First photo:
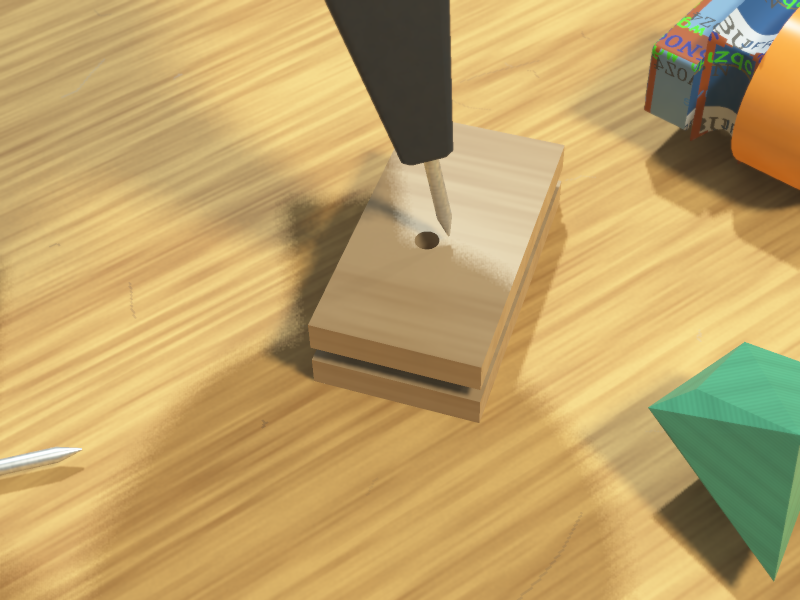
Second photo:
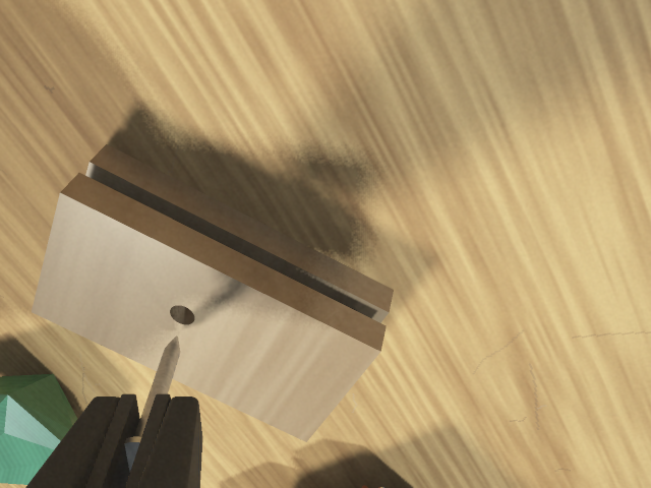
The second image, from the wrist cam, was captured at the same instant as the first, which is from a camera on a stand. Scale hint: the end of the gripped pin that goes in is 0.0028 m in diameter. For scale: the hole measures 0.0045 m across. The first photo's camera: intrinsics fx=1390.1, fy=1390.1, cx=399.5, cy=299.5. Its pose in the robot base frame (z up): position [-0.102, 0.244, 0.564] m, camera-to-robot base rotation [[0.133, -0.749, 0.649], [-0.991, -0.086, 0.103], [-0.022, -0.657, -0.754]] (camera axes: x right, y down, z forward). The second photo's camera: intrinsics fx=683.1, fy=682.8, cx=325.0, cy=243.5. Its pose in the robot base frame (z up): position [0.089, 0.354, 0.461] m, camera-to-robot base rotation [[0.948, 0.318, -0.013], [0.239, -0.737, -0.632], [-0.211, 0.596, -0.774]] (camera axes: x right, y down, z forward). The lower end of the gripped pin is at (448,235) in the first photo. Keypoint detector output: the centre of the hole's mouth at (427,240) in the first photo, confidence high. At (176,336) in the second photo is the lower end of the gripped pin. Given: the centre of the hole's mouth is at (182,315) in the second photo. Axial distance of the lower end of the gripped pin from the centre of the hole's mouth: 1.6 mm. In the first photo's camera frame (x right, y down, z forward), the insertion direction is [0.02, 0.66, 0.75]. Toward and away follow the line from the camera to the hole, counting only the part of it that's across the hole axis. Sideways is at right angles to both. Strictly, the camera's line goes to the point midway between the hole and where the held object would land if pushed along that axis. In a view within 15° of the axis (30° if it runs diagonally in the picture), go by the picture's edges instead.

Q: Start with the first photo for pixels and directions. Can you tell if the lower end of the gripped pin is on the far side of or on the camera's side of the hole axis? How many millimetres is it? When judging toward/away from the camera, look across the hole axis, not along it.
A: 0.4 mm to the camera's side
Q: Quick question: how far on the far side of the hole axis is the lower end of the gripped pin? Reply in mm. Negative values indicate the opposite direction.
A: -0.4
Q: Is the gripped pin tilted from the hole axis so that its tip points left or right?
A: right
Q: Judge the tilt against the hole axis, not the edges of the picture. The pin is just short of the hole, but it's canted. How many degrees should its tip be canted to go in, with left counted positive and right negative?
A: +11°
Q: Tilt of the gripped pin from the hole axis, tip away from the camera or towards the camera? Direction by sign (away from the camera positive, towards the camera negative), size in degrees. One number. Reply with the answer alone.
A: -11
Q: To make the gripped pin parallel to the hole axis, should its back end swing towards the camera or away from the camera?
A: towards
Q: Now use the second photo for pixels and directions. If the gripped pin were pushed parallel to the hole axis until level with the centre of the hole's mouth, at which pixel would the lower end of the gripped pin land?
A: (180,330)
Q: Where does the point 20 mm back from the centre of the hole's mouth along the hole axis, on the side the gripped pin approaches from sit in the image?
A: (131,406)
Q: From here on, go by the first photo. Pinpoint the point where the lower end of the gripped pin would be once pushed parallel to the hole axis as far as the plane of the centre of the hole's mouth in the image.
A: (448,241)
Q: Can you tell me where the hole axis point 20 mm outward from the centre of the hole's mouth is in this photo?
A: (426,158)
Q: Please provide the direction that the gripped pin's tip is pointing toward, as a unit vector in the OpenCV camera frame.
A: [0.21, 0.77, 0.60]
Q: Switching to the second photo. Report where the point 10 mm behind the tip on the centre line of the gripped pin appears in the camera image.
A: (164,373)
